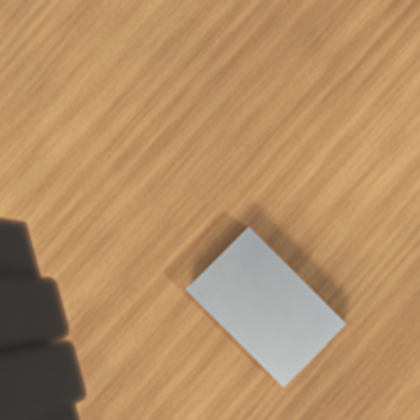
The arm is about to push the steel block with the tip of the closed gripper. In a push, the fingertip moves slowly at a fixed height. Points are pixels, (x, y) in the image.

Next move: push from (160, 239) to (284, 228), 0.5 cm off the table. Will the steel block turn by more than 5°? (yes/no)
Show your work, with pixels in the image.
In the image, it goes mostly right.
The center of mass is at (267, 306).
The push's line passes above the center of mass.
Pushing right, above the center of mass, turns it clockwise.
Answer: yes
